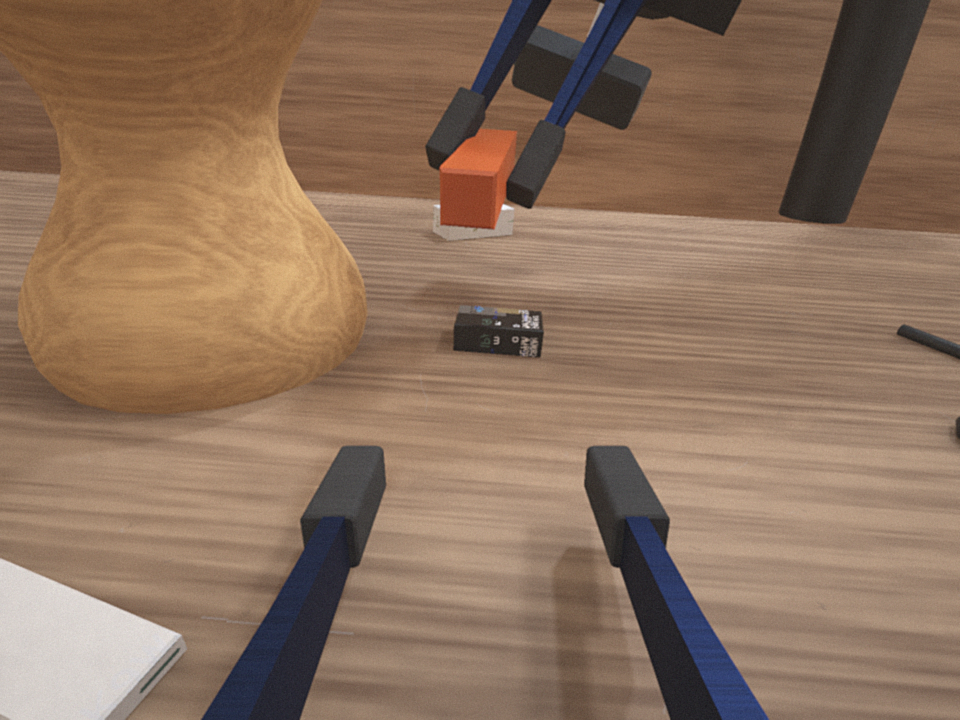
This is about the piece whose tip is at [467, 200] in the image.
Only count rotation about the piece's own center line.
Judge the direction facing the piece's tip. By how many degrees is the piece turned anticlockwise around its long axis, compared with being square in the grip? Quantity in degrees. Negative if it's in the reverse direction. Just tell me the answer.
15
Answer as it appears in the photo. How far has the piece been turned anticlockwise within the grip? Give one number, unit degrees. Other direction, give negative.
15
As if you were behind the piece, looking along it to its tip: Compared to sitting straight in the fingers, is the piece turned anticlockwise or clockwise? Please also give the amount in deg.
Clockwise, 15°
